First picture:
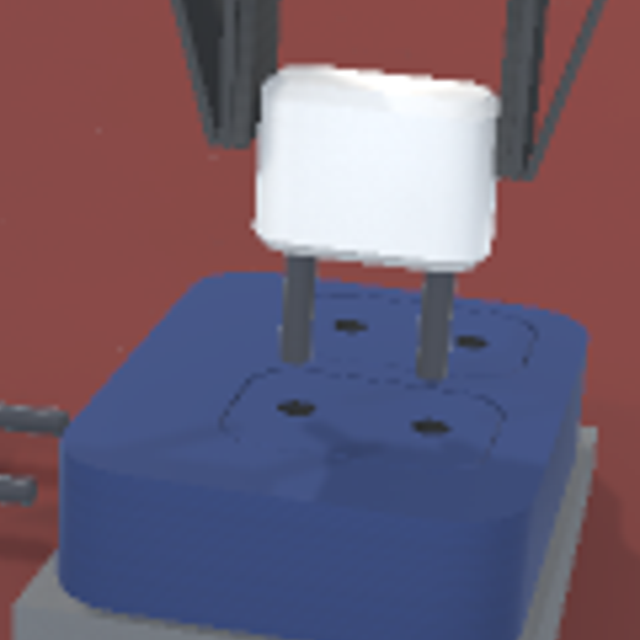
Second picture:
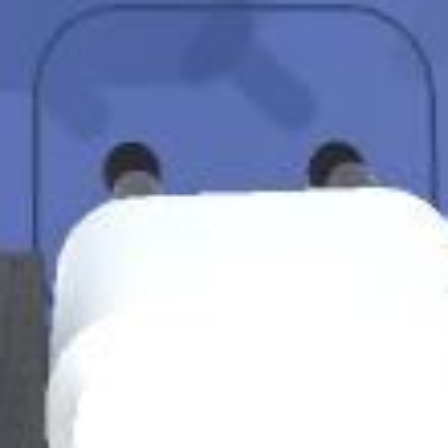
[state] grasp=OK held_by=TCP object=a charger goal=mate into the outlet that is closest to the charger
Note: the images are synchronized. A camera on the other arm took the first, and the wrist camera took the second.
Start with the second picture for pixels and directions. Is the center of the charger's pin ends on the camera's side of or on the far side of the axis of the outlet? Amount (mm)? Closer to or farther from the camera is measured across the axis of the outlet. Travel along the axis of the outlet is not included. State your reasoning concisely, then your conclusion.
The second picture: tip at [244, 189], outlet at [234, 172]
The first picture: tip at [362, 368], outlet at [363, 417]
Let g be the gap along the axis, d the offset away from the second picture's camera, and s the offset to the right in the second picture
s ≈ 0.6 mm
In the second picture it looks 1.5 mm out along the axis: 0.35 g + 0.94 d = 1.5
In the first picture it looks 6.7 mm out along the axis: 0.93 g + 0.38 d + 0.01 s = 6.7
Solving: g = 7.7 mm, d = -1.3 mm
Answer: camera's side, 1.3 mm
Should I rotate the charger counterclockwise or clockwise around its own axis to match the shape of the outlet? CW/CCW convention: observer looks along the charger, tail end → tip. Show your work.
Across its tip, its midline runs from [113, 194] to [375, 184]
Matched to the outlet, that would run from [113, 189] to [375, 189]
So it's rolled about 2° counterclockwise
Answer: clockwise
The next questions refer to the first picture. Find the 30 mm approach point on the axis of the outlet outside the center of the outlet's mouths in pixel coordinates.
[379, 212]
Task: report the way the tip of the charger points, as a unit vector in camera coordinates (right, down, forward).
[-0.07, 0.94, 0.35]
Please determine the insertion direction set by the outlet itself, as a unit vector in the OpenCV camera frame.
[-0.07, 0.94, 0.35]
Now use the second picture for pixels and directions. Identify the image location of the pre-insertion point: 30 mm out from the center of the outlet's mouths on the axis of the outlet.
[258, 323]
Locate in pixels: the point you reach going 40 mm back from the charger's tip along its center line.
[284, 426]
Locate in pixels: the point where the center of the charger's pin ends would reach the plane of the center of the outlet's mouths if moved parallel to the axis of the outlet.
[238, 156]
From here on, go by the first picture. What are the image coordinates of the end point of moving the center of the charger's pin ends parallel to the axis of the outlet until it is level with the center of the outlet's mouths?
[358, 421]
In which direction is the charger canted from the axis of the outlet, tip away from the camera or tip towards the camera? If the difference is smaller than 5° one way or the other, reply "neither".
neither
